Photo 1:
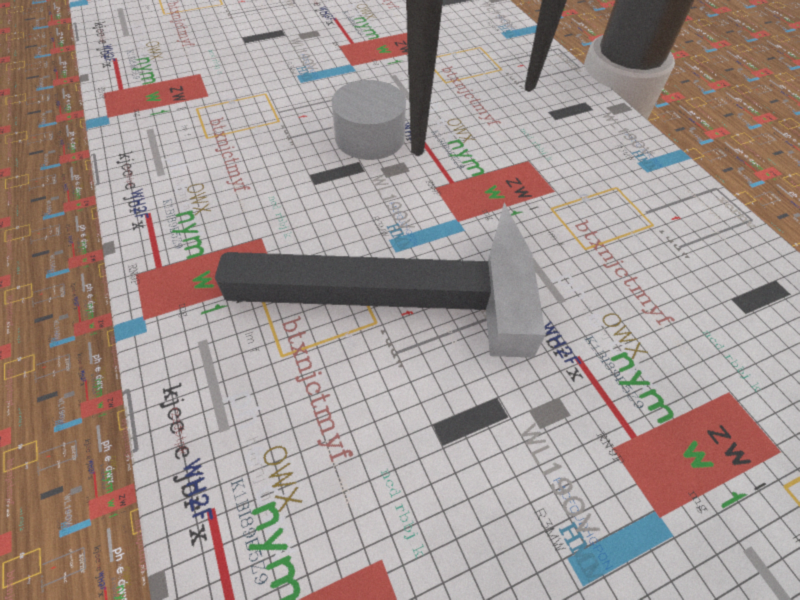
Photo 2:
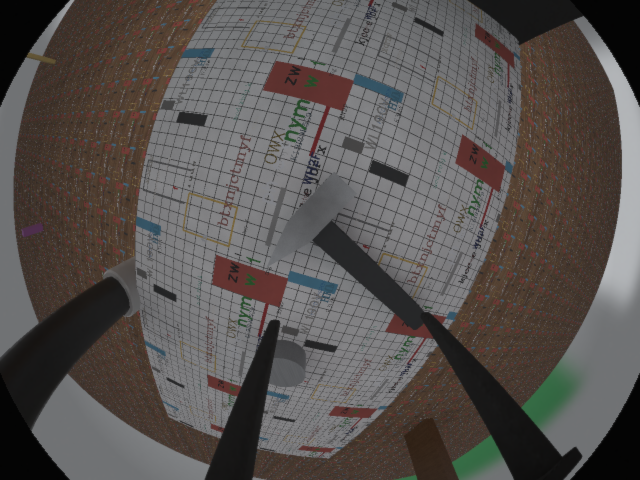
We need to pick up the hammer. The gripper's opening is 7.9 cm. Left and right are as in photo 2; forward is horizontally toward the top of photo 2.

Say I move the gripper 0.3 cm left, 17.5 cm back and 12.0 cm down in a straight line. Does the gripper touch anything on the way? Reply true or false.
true
